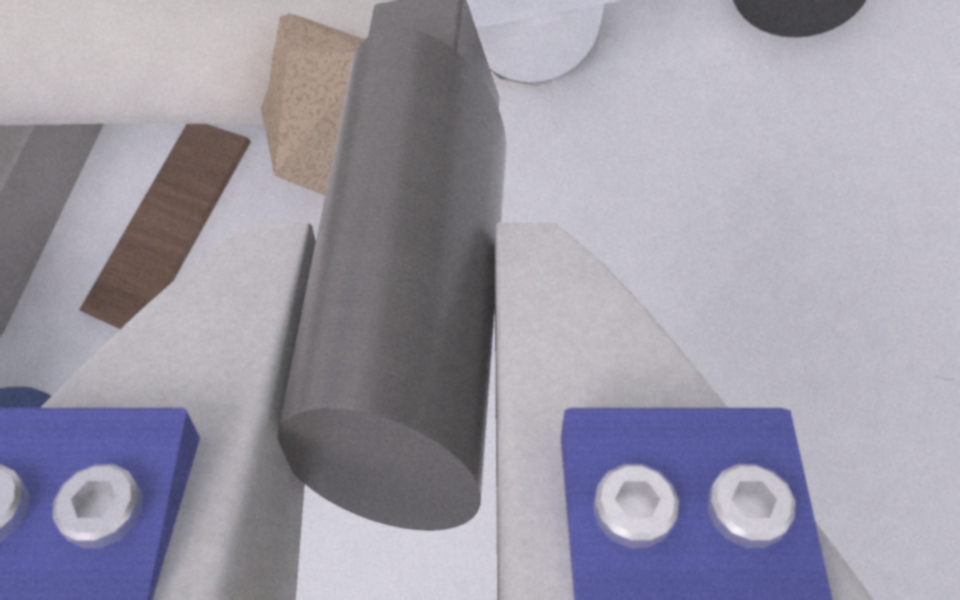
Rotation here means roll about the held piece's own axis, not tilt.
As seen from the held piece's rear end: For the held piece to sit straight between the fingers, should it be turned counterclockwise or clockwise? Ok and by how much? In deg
15° clockwise

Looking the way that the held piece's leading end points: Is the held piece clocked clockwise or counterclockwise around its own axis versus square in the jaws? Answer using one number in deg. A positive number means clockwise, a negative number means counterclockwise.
-15

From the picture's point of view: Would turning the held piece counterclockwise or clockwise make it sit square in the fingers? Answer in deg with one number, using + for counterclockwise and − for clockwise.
-15

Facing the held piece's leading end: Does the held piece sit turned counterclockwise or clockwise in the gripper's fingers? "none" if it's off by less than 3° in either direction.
clockwise
